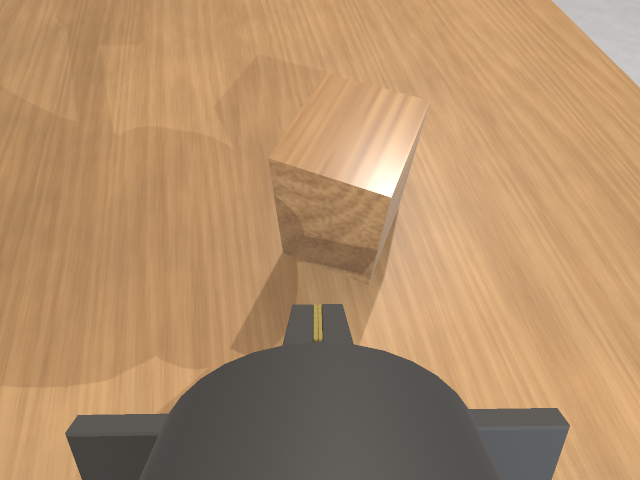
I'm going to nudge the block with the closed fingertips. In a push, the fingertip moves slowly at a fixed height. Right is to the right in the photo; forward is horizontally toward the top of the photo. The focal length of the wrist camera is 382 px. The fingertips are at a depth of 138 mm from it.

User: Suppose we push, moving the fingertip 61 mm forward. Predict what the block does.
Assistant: It slides, and turns clockwise by about 5° (seen from above).
